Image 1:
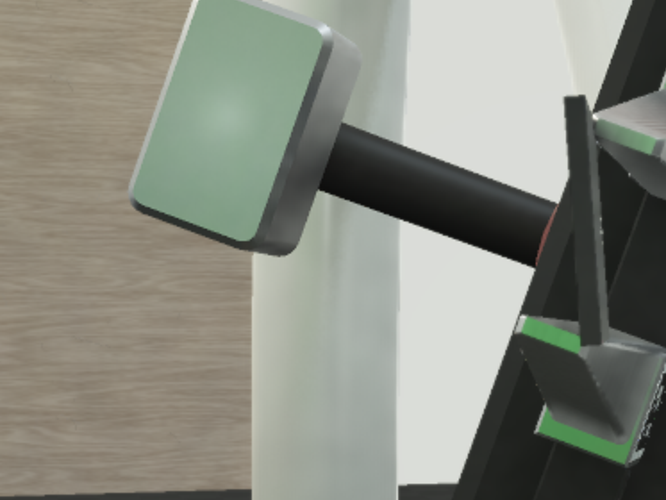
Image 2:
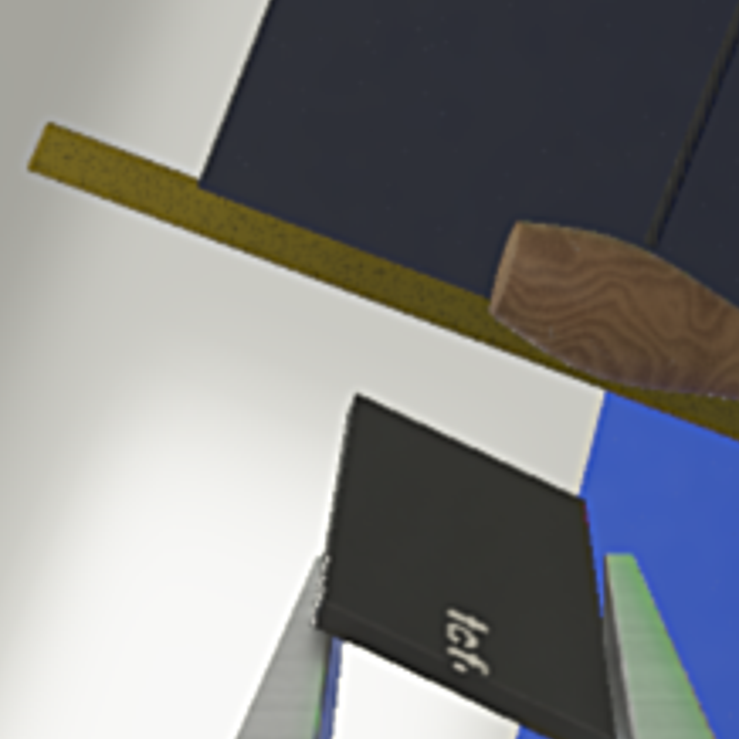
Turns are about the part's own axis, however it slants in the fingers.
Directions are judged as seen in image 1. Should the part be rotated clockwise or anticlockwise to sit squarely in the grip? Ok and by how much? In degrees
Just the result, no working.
clockwise, 24°
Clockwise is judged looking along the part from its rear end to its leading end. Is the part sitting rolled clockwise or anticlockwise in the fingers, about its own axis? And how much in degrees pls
clockwise, 24°
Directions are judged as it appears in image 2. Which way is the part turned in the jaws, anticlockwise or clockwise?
clockwise
